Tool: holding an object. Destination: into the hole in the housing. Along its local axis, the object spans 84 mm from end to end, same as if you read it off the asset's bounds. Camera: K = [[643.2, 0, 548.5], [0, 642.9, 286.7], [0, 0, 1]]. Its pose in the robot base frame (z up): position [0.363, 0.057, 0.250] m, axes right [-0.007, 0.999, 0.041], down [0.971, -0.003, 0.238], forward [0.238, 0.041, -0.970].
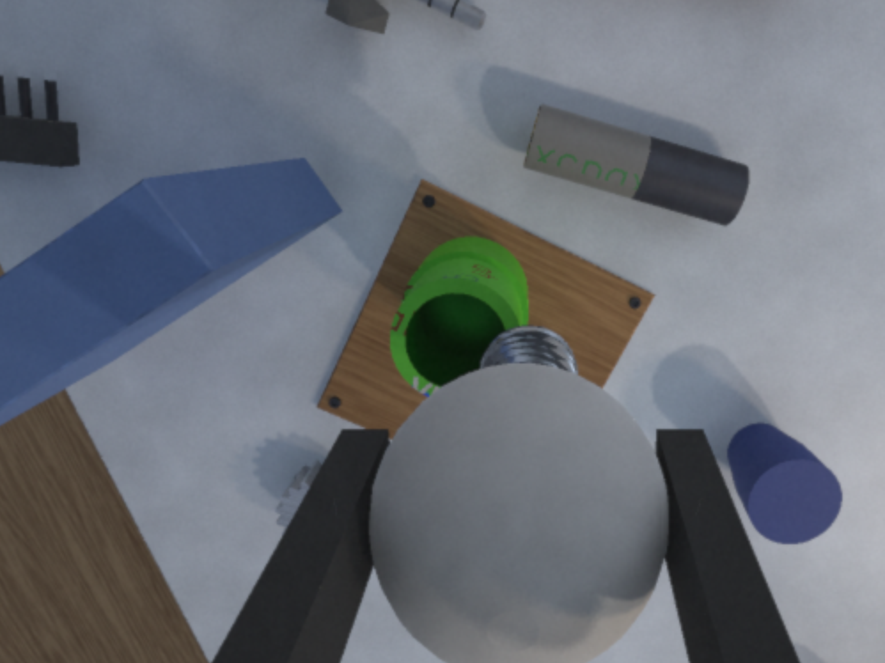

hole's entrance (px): (456, 342)
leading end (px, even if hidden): (529, 367)
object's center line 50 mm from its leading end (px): (522, 483)
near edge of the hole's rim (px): (461, 293)
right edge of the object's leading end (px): (572, 373)
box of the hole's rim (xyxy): [404, 293, 507, 389]
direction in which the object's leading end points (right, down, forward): [0.00, -0.33, 0.94]
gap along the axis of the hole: 2 mm
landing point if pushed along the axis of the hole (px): (529, 364)
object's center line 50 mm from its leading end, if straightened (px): (532, 460)
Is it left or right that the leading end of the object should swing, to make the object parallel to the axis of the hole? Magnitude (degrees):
left, 1 deg
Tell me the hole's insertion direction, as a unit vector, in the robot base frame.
[0.00, 0.00, -1.00]
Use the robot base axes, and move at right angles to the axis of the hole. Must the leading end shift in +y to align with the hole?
no
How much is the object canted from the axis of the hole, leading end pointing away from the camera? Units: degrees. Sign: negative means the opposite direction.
-6
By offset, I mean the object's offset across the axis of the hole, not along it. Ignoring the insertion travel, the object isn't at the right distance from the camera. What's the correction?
Bring it closer to the camera.
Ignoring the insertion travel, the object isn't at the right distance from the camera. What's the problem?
It's too far from the camera.
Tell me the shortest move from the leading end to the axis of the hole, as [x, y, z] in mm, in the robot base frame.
[-6.5, -19.6, 0.0]
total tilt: 6 deg
